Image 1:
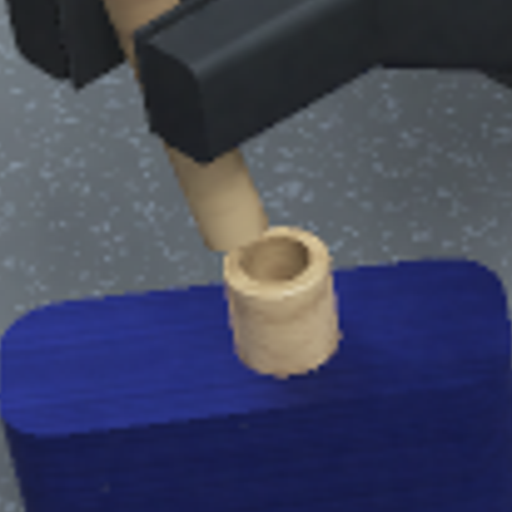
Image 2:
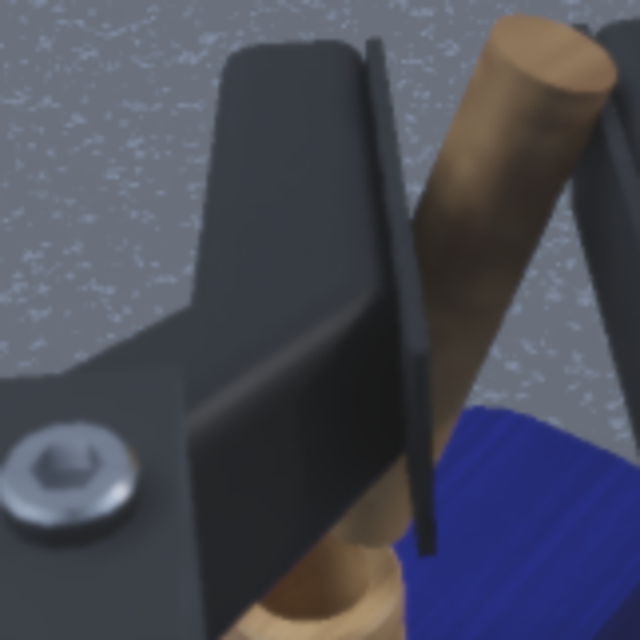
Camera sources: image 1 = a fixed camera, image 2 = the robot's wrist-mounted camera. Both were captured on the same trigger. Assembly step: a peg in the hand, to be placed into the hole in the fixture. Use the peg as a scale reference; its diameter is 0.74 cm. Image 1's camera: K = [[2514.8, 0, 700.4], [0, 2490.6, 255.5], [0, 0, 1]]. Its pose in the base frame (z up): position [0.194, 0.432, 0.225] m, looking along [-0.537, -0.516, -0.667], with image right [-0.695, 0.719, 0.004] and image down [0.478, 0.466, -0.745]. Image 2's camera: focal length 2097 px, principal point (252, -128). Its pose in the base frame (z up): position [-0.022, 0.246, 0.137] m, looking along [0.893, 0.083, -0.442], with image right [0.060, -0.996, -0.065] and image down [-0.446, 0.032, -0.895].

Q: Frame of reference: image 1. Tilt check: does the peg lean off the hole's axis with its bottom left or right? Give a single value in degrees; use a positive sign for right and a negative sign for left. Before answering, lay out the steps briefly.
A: Bottom at (237, 234)
20 mm back along its center line: (172, 74)
If it were straight, that would be at (214, 92)
The difference has a component of 40.0 px left
At about 9.62 px/mm, that's 40.0 / 9.62 = 4.2 mm
Its upper end leans asin(4.2 / 20) = 12° that way, so its bottom points right
=> 12
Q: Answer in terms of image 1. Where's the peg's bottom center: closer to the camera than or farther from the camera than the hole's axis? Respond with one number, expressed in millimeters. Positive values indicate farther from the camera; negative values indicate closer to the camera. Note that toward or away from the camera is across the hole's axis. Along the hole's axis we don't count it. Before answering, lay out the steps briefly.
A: Image 1: bottom at (237, 234), hole at (275, 259)
Image 2: bottom at (353, 503), hole at (308, 574)
Let g be the gap along the axis, d the offset away from image 1's camera, and s the offset to the right in image 1
s ≈ -3.7 mm
In image 1 it looks 3.4 mm out along the axis: 0.75 g + 0.66 d + 0.01 s = 3.4
In image 2 it looks 4.1 mm out along the axis: 0.71 g - 0.43 d - 0.56 s = 4.1
Solving: g = 3.6 mm, d = 1.2 mm
=> 1.2
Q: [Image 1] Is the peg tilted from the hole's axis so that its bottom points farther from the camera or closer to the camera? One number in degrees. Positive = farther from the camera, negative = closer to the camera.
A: -18
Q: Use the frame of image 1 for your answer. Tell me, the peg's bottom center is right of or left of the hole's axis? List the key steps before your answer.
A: Bottom at (237, 234), hole at (275, 259)
Gap along the axis ≈ 3.5 mm
Pushed straight in, it lands at (241, 258)
Its miss has a component of 33.9 px left
Scale that way ≈ 9.13 px/mm
Offset = 33.9 / 9.13 = 3.7 mm
=> left
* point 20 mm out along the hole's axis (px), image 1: (255, 120)
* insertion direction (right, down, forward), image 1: [0.00, 0.74, 0.67]
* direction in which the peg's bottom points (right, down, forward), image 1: [0.27, 0.86, 0.44]
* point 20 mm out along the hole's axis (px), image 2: (290, 320)
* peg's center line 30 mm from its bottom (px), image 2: (522, 124)
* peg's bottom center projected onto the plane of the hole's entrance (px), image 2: (355, 545)
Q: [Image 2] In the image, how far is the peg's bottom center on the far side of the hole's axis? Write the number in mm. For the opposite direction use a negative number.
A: 2.3
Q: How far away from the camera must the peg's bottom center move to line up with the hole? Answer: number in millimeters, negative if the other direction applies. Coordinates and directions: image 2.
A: -2.3
